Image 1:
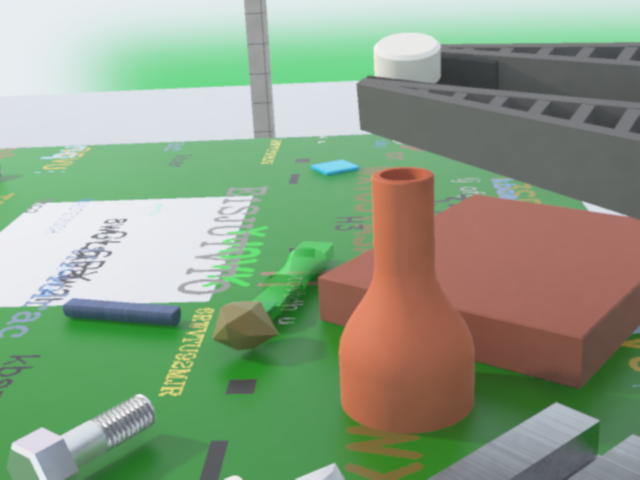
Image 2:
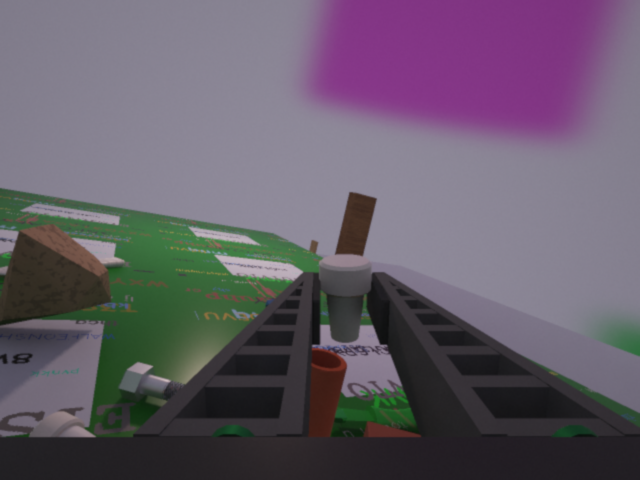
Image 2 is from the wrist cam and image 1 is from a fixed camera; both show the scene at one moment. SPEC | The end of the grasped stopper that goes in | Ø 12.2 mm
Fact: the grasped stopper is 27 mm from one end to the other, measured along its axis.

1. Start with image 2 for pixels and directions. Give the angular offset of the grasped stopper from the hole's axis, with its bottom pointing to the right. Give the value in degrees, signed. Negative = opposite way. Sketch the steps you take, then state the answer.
Bottom at (344, 335)
20 mm back along its center line: (345, 280)
If it were straight, that would be at (358, 279)
The difference has a component of 12.8 px to the left
At about 3.05 px/mm, that's 12.8 / 3.05 = 4.2 mm
Its top leans asin(4.2 / 20) = 12° that way, so its bottom points to the right
So: 12
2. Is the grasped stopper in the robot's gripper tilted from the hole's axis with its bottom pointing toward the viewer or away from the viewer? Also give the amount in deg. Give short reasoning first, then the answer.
Bottom at (344, 335)
20 mm back along its center line: (345, 280)
If it were straight, that would be at (358, 279)
The difference has a component of 1.7 px toward the viewer
At about 0.57 px/mm, that's 1.7 / 0.57 = 3.0 mm
Its top leans asin(3.0 / 20) = 9° that way, so its bottom points away from the viewer
So: 9° away
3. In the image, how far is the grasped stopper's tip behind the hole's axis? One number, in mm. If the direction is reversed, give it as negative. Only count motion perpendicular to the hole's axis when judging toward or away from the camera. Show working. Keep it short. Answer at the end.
Image 2: bottom at (344, 335), hole at (323, 358)
Image 1: bottom at (408, 136), hole at (402, 174)
Let g be the gap along the axis, d the offset away from image 2's camera, and s the offset to the right in image 2
s ≈ 5.2 mm
In image 2 it looks 8.9 mm out along the axis: 0.91 g + 0.41 d - 0.01 s = 8.9
In image 1 it looks 1.8 mm across the axis (right is positive): -0.81 d + 0.58 s = 1.8
Solving: g = 9.2 mm, d = 1.5 mm
So: 1.5
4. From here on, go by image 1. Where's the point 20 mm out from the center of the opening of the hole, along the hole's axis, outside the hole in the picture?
(401, 101)
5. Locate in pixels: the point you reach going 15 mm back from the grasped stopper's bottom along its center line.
(407, 86)
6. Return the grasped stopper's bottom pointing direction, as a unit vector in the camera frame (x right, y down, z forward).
[0.08, 0.83, 0.56]
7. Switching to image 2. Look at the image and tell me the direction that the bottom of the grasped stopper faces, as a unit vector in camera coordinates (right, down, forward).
[0.01, 0.97, 0.23]
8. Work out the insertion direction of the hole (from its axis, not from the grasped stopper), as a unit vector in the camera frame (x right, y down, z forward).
[-0.22, 0.97, 0.11]
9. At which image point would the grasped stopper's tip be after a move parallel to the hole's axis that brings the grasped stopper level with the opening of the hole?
(338, 361)
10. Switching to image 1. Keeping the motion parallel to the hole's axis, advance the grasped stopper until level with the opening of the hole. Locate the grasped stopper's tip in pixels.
(409, 169)
